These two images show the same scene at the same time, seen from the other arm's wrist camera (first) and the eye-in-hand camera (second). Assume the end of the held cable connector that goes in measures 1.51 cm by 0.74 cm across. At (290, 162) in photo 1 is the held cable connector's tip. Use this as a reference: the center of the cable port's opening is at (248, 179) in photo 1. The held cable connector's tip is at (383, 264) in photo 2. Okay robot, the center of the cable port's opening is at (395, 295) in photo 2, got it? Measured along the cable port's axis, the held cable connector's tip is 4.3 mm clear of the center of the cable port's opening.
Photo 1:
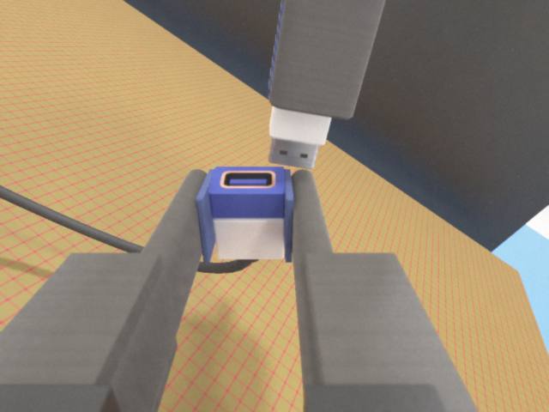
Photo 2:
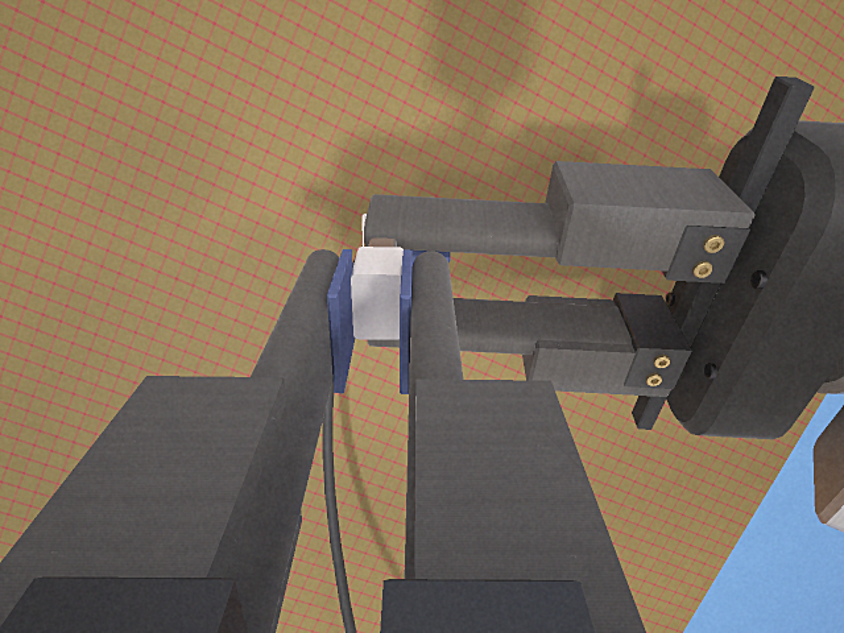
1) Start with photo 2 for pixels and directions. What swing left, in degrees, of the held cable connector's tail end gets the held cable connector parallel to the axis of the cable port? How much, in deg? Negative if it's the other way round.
-6
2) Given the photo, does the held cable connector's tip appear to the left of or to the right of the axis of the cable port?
left
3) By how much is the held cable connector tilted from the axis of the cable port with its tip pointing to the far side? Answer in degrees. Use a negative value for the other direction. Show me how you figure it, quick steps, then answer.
If it were straight, the held cable connector would be seen about 33° from end-on
It's seen about 23° from end-on
Its tail end leans 33 - 23 = 10° to the near side, so its tip points to the far side
Final answer: 10
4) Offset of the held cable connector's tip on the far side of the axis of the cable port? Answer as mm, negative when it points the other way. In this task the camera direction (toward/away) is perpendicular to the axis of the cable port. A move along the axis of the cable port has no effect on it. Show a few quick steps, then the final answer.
Photo 2: tip at (383, 264), cable port at (395, 295)
Photo 1: tip at (290, 162), cable port at (248, 179)
Let g be the gap along the axis, d the offset away from photo 2's camera, and s the offset to the right in photo 2
s ≈ -2.0 mm
In photo 2 it looks -9.1 mm out along the axis: 0.59 g + 0.8 d + 0.01 s = -9.1
In photo 1 it looks 5.0 mm out along the axis: 0.84 g - 0.02 d - 0.54 s = 5.0
Solving: g = 4.3 mm, d = -14.5 mm
Final answer: -14.5
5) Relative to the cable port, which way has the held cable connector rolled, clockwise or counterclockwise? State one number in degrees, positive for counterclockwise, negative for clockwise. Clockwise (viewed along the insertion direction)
1
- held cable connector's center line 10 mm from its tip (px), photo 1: (296, 133)
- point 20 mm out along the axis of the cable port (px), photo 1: (245, 122)
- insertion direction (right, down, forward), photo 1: [0.00, 0.79, 0.61]
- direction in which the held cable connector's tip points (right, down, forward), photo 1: [-0.17, 0.86, 0.49]
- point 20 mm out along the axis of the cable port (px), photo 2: (402, 338)
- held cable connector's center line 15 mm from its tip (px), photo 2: (380, 287)
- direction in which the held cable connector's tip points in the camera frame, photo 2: [-0.01, -0.48, 0.88]
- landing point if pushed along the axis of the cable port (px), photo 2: (382, 255)
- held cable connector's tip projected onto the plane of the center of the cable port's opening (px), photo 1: (290, 173)
